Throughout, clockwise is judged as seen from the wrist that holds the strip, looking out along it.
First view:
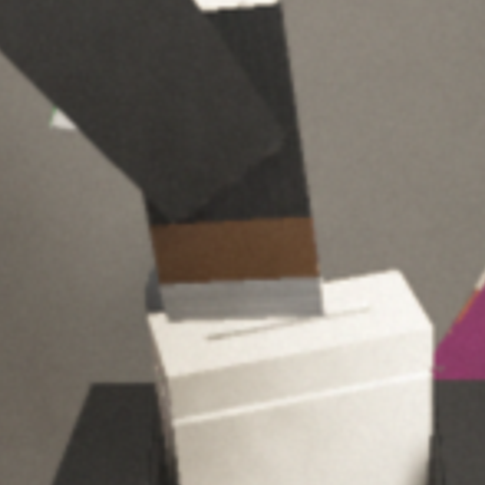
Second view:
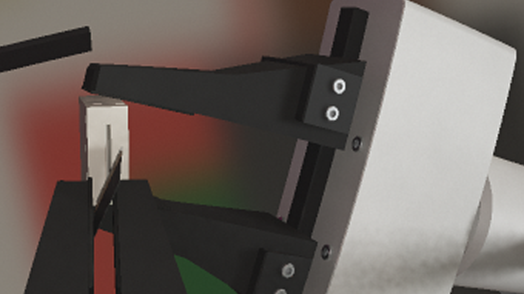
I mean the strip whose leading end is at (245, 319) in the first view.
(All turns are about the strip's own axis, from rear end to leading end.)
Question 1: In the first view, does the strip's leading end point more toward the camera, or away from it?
Away
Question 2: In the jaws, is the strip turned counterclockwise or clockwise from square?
Clockwise
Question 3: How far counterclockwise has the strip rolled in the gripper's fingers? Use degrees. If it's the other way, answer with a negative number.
-24.6
